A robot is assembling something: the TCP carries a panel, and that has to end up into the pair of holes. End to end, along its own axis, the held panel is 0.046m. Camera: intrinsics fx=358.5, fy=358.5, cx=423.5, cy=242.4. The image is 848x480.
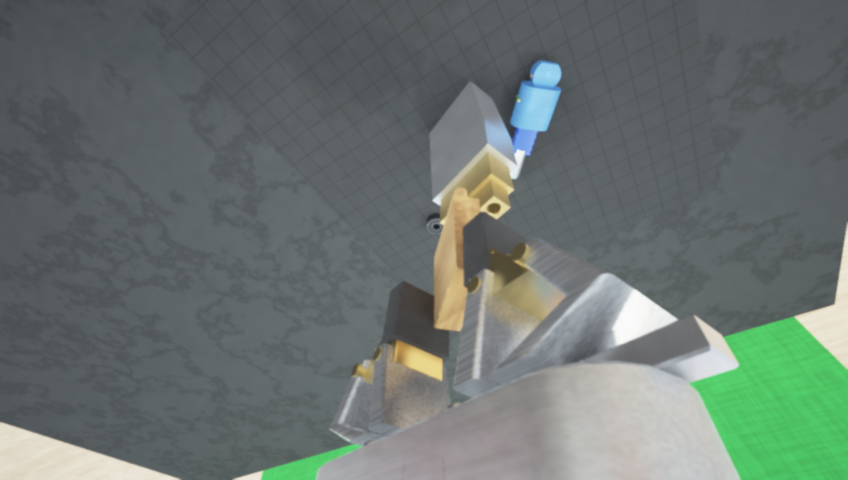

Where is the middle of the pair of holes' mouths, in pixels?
(476,224)
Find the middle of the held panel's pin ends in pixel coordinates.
(454,212)
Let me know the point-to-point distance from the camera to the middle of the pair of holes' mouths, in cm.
15.7 cm
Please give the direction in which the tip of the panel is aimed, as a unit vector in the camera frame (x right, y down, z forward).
[0.03, -0.70, 0.71]
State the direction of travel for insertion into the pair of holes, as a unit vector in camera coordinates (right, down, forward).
[0.05, -0.70, 0.71]
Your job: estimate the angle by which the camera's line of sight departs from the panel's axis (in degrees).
40°
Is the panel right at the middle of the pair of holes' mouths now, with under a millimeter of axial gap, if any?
Yes
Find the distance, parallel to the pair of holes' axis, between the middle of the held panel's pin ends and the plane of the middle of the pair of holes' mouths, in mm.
0.4 mm
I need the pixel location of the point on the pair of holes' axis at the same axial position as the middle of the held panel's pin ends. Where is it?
(476,225)
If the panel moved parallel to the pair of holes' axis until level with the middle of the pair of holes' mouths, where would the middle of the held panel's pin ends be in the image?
(454,211)
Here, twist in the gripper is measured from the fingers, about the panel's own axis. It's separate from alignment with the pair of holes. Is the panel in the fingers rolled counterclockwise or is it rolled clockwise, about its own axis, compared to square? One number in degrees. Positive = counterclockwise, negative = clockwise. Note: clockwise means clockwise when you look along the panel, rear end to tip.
26
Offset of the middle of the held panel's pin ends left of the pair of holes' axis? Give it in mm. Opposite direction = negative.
9.2
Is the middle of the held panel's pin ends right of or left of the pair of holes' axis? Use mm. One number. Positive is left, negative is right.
9.2
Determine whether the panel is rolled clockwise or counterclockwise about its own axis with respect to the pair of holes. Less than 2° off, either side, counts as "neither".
Counterclockwise
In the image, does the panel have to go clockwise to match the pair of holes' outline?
Yes.
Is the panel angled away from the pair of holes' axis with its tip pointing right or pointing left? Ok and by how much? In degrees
Left, 1°
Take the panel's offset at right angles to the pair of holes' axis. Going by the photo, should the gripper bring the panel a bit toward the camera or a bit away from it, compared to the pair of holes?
A bit away from the camera, 7.7 mm.
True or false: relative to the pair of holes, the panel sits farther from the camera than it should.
False
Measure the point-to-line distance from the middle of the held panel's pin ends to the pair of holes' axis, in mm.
12.0 mm
